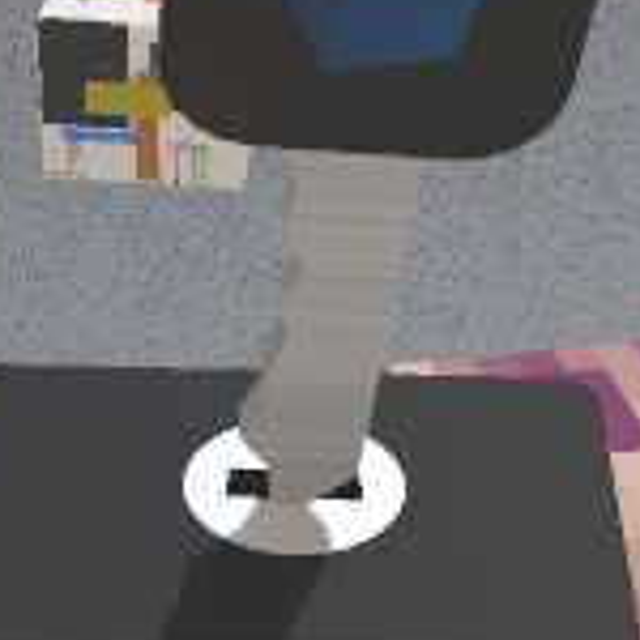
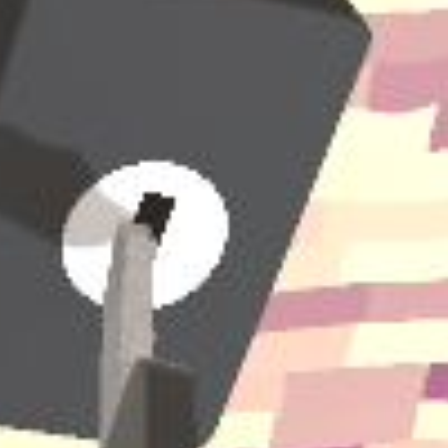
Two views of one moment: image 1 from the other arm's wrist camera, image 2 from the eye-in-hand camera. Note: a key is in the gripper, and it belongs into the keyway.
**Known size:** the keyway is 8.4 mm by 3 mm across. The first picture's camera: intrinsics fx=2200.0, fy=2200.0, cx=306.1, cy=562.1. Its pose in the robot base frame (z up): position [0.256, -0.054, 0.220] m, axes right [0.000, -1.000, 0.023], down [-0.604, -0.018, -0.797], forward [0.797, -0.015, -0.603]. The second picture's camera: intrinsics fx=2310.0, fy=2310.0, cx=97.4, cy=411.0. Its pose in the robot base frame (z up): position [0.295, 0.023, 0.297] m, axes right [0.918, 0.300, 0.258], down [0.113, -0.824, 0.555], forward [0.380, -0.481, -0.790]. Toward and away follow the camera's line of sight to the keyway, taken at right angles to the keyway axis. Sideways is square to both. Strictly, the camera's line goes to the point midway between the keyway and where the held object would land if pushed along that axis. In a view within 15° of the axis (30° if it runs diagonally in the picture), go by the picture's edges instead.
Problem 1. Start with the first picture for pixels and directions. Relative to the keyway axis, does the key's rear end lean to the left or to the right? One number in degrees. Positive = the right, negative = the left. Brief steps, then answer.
Tip at (287, 488)
30 mm back along its center line: (354, 112)
If it were straight, that would be at (301, 37)
The difference has a component of 54.9 px to the right
At about 19.35 px/mm, that's 54.9 / 19.35 = 2.8 mm
Its rear end leans asin(2.8 / 30) = 5° that way, so its tip points to the left
Answer: 5
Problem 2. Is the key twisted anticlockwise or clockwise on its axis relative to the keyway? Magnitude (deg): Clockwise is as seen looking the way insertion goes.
Anticlockwise, 3°
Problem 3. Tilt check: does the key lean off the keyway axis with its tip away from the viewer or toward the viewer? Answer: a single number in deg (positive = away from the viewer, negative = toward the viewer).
13
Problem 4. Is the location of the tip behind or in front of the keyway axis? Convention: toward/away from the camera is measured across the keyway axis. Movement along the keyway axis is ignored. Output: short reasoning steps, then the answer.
The first picture: tip at (287, 488), keyway at (294, 484)
The second picture: tip at (131, 235), keyway at (144, 237)
Let g be the gap along the axis, d the offset away from the first picture's camera, and s the offset to the right in the first picture
s ≈ -0.4 mm
In the first picture it looks -0.2 mm out along the axis: 0.79 g + 0.61 d = -0.2
In the second picture it looks -0.9 mm across the axis (right is positive): 0.75 d - 0.66 s = -0.9
Solving: g = 0.9 mm, d = -1.6 mm
Answer: In front
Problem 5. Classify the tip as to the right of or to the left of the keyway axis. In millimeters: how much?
Left, 0.4 mm
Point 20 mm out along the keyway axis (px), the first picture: (304, 203)
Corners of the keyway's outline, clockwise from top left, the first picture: (227, 468), (361, 471), (362, 501), (226, 498)
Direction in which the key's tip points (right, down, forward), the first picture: [-0.12, 0.61, 0.78]
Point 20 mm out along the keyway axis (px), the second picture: (207, 370)
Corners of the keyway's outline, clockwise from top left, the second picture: (143, 190), (178, 196), (145, 284), (112, 278)
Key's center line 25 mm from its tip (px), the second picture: (129, 417)
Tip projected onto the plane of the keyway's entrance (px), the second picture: (128, 229)
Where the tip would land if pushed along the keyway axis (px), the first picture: (286, 500)
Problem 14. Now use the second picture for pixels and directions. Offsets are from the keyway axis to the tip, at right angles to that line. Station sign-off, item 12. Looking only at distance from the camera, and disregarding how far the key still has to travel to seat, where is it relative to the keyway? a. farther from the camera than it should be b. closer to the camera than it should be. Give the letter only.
b
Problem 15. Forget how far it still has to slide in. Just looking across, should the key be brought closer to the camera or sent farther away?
farther away
